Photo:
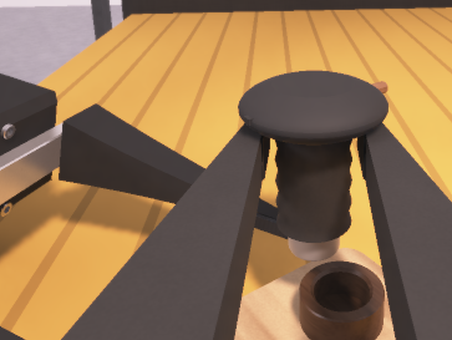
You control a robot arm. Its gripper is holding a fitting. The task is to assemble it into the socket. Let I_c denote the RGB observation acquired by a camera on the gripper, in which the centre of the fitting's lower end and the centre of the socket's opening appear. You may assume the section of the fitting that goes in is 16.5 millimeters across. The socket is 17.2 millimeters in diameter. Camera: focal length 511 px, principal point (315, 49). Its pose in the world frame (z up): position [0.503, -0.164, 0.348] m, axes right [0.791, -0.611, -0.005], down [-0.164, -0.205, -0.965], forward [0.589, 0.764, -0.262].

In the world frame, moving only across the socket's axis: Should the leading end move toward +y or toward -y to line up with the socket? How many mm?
-y, 13.4 mm
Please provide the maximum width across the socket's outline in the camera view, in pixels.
56 px
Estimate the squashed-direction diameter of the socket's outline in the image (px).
40 px
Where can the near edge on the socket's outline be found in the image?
(342, 309)
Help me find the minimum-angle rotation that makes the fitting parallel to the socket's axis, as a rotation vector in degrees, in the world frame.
[0, 0, 0]
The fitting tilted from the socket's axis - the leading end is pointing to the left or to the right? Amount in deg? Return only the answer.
0°
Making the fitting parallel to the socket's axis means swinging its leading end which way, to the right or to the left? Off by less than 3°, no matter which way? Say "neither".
neither
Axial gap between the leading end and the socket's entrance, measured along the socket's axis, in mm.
7.6 mm
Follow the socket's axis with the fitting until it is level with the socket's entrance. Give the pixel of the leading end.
(314, 265)
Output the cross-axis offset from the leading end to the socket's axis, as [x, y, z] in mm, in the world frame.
[0.2, -13.4, 0.0]
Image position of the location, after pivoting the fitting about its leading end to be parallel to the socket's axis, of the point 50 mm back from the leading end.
(313, 98)
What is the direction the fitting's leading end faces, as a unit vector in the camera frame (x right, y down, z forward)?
[0.00, 0.96, 0.26]
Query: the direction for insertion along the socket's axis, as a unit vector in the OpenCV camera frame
[0.00, 0.96, 0.26]
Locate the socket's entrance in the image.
(341, 288)
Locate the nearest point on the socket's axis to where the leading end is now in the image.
(341, 267)
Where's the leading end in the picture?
(314, 245)
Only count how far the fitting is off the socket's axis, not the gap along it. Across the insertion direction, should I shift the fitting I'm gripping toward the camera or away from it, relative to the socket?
I should shift it toward the camera.
